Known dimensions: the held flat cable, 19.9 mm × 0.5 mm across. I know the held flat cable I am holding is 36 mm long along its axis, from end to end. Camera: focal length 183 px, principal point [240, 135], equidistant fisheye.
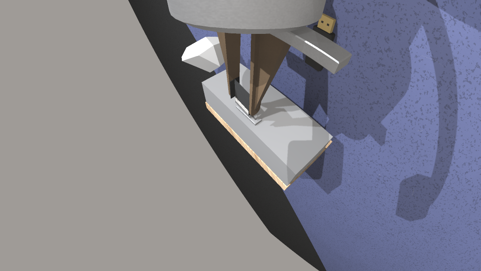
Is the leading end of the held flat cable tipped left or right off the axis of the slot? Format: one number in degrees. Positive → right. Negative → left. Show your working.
Leading end at [242, 109]
30 mm back along its center line: [243, 92]
If it were straight, that would be at [242, 85]
The difference has a component of 1.0 px right
At about 1.32 px/mm, that's 1.0 / 1.32 = 0.8 mm
Its back end leans asin(0.8 / 30) = 2° that way, so its leading end points left
Answer: -2
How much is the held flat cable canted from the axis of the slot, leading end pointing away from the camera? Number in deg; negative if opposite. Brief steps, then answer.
If it were straight, the held flat cable would be seen about 40° from end-on
It's seen about 26° from end-on
Its back end leans 40 - 26 = 14° towards the camera, so its leading end points away from the camera
Answer: 14
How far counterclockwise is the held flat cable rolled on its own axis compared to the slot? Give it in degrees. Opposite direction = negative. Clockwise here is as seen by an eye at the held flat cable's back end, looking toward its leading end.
0
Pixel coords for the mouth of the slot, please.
[248, 112]
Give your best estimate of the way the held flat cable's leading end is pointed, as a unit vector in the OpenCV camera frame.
[0.00, 0.32, 0.95]
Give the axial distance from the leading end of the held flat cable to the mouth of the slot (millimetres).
3.4 mm
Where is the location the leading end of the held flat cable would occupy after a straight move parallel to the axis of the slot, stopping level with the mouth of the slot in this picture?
[242, 112]
